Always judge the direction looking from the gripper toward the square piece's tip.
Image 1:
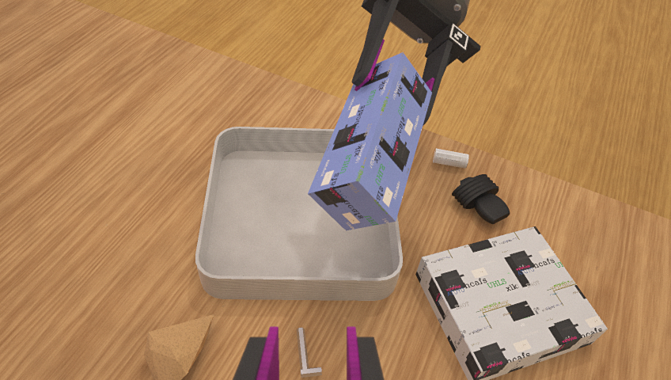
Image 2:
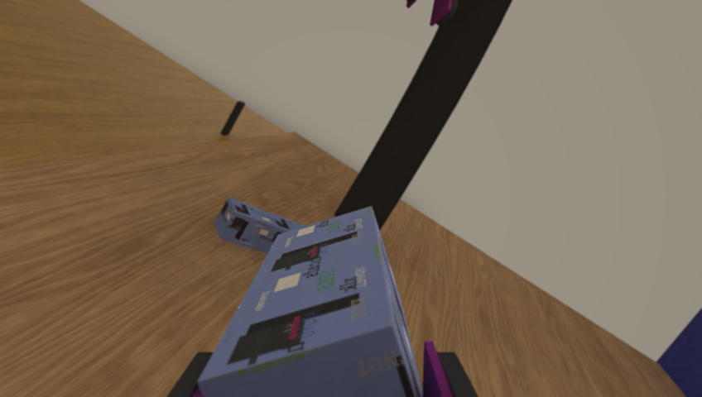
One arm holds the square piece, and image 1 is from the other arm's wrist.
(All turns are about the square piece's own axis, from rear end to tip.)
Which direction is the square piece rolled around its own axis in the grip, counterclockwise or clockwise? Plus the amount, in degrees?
Counterclockwise, 17°

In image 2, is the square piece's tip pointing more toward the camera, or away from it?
Away
